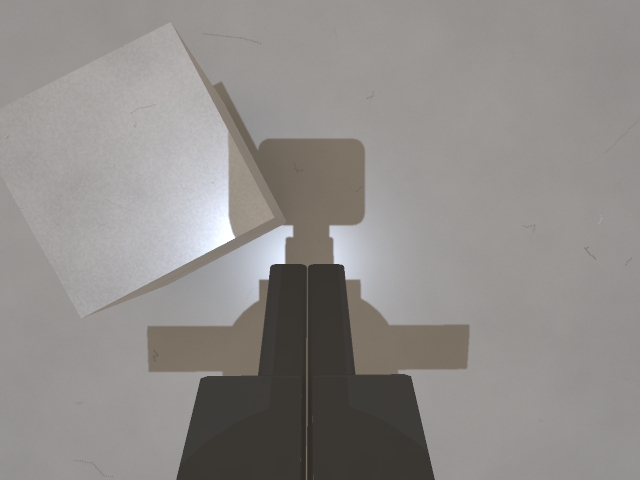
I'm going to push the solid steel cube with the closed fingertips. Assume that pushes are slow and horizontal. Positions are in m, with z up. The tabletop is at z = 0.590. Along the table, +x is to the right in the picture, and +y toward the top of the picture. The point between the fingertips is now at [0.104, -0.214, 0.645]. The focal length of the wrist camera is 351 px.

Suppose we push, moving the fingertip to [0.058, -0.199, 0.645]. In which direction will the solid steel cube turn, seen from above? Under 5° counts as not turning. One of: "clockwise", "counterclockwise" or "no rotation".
clockwise
